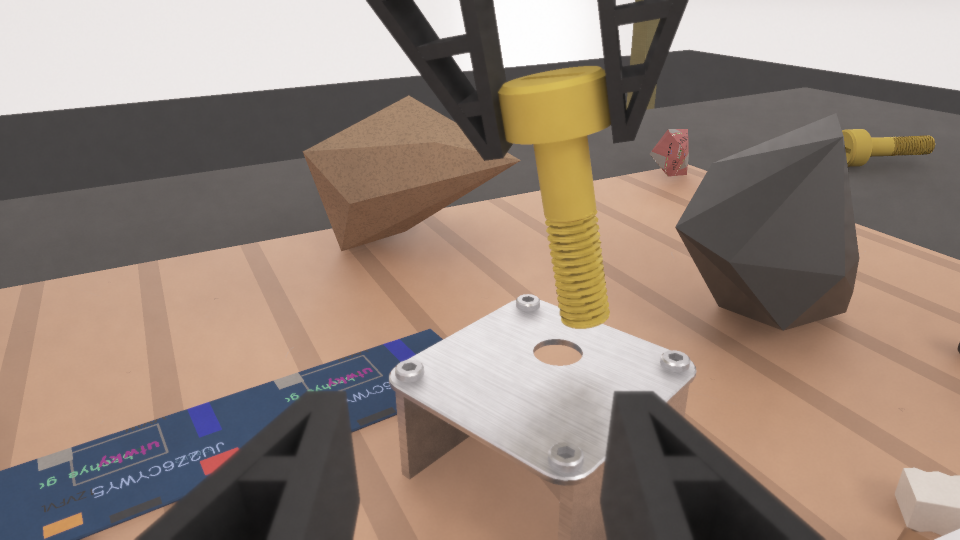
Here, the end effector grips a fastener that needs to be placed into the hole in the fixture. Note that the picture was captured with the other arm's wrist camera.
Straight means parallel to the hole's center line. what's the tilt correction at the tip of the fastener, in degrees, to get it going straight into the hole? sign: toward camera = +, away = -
-1.7°

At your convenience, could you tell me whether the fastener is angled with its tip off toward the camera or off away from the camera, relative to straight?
Toward

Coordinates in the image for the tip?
[585, 318]

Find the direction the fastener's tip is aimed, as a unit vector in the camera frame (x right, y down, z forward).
[0.18, 0.91, 0.37]

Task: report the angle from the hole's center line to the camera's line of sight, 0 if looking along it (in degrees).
57.7

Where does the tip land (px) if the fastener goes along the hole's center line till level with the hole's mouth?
[582, 359]

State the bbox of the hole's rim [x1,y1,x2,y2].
[533, 339, 582, 365]

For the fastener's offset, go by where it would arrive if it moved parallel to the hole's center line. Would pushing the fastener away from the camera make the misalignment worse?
No

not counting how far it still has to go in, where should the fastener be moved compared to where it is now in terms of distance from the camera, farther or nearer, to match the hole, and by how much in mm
farther, 2.7 mm

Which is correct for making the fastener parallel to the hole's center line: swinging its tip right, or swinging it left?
Left

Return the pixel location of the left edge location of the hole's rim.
[533, 350]

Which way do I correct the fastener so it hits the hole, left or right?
left

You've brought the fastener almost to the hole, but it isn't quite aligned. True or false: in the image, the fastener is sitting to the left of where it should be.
False
